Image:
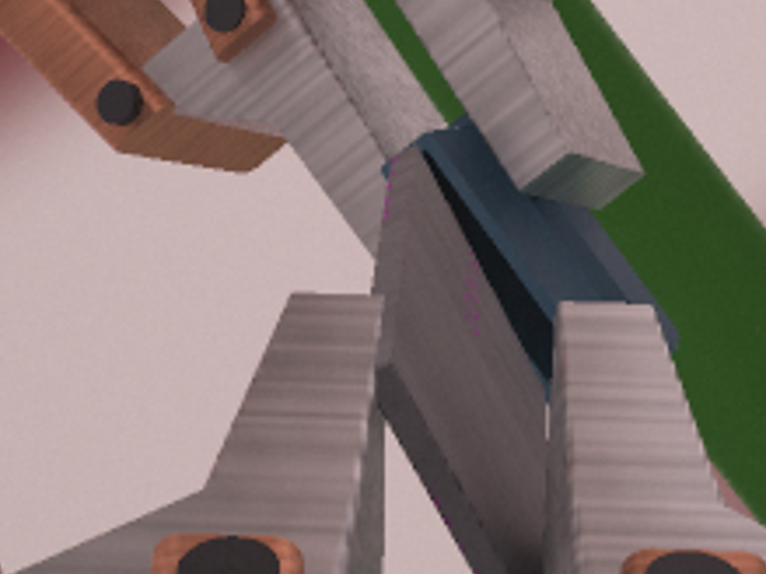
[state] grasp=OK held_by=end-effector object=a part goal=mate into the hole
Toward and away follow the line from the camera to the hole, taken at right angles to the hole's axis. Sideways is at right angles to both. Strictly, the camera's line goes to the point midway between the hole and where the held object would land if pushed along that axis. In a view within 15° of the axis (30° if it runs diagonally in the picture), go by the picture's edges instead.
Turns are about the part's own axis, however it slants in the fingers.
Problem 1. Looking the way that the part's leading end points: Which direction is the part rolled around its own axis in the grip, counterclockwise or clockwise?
counterclockwise
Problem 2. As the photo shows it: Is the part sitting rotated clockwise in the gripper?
no
